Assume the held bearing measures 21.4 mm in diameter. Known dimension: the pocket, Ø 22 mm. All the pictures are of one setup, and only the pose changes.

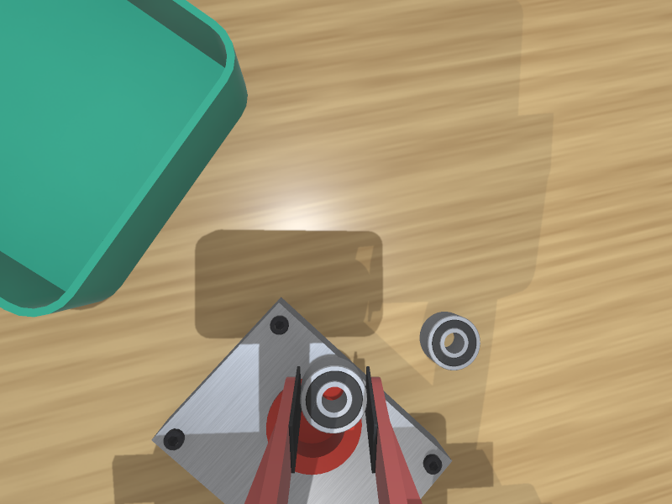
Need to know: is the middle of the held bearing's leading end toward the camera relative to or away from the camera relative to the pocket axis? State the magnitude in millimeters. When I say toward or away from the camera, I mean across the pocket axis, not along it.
Toward, 14 mm
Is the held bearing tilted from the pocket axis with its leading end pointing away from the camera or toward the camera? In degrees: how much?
0°
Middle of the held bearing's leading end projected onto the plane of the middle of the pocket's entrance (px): (330, 383)

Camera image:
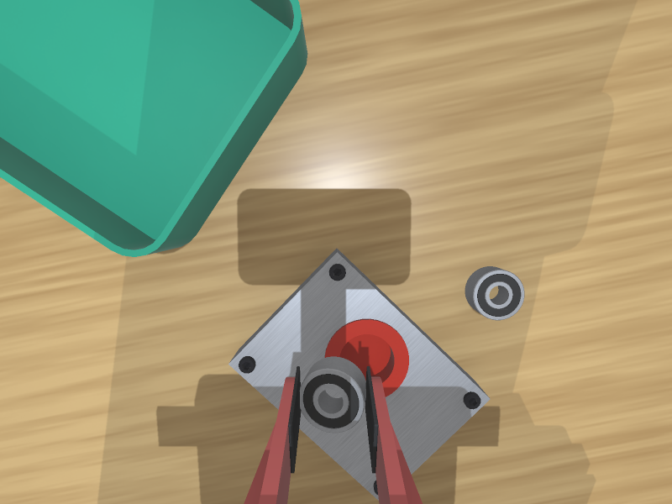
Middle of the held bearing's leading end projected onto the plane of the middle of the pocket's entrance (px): (335, 362)

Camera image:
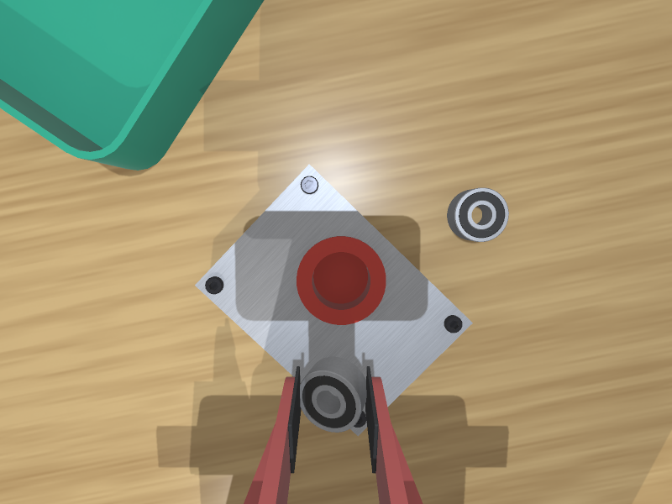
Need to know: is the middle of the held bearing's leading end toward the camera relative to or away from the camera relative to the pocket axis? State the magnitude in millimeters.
Away, 33 mm
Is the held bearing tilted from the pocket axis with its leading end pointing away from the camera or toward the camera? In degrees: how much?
Toward, 5°
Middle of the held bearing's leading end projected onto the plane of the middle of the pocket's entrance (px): (337, 367)

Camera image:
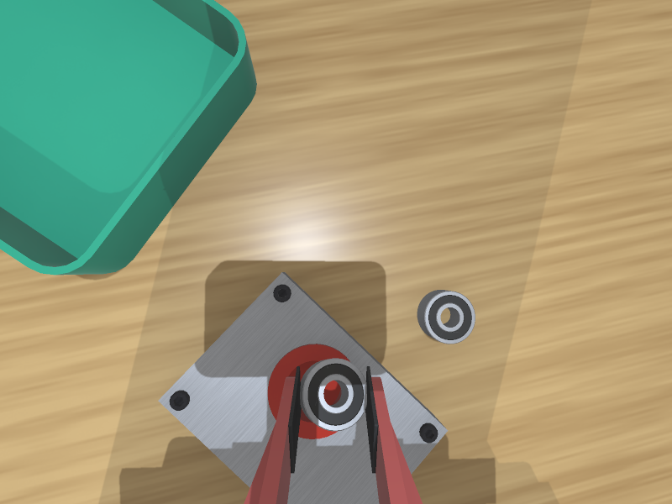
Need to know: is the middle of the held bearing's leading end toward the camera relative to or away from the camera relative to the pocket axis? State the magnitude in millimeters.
Toward, 2 mm
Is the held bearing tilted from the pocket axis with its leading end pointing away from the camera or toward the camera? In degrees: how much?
Away, 14°
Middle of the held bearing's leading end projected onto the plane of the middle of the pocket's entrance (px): (327, 383)

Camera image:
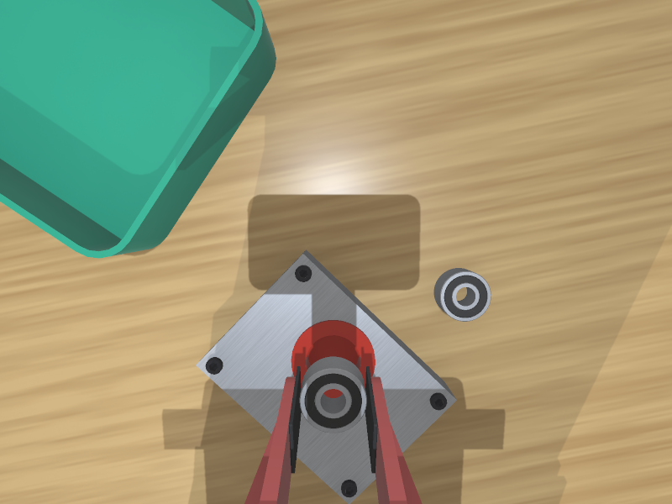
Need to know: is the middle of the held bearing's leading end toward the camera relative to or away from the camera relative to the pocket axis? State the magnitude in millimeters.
0 mm
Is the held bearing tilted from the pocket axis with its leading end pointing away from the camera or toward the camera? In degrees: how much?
0°
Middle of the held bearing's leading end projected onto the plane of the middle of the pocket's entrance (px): (333, 362)

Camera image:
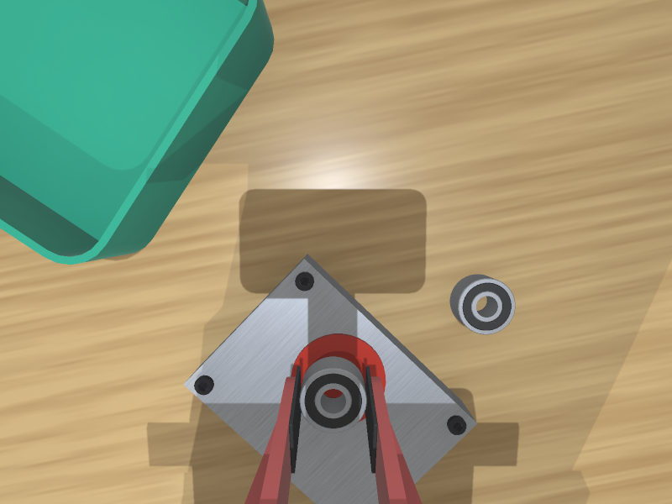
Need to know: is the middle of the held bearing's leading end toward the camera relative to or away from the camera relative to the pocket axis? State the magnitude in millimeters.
0 mm
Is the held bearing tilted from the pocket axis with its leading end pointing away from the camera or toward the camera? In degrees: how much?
0°
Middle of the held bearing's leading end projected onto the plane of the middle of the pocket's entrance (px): (333, 381)

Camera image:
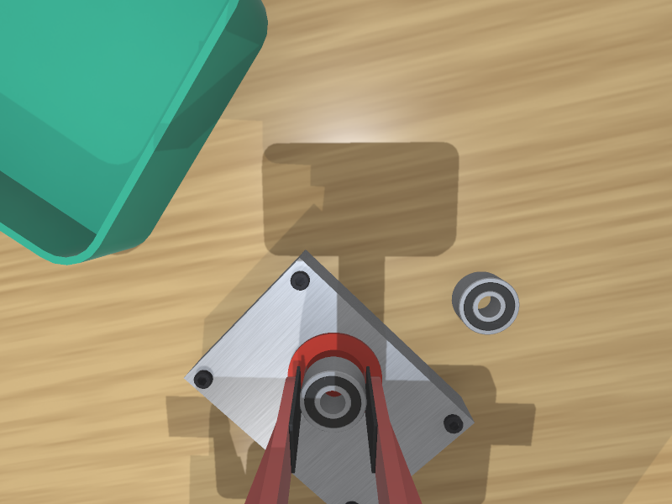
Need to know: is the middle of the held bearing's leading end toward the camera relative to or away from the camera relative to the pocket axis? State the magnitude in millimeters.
0 mm
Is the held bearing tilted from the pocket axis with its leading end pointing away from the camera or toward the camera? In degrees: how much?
0°
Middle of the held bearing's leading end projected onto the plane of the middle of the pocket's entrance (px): (334, 378)

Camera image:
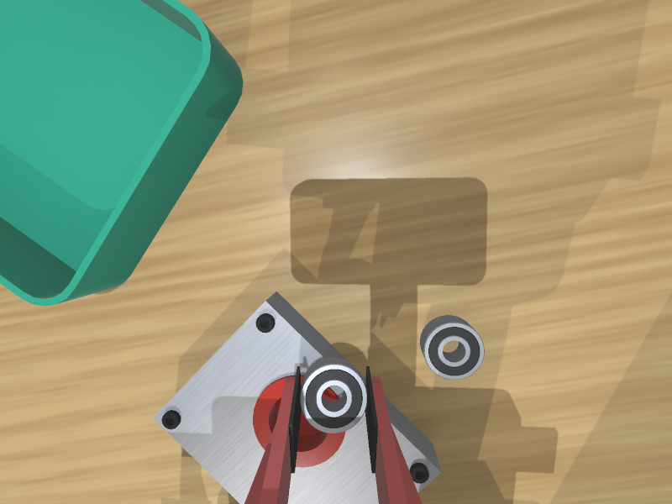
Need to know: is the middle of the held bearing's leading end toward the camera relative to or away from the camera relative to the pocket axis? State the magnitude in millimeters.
Toward, 17 mm
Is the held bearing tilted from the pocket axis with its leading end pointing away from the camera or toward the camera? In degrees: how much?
Away, 11°
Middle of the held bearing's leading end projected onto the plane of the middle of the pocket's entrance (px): (333, 384)
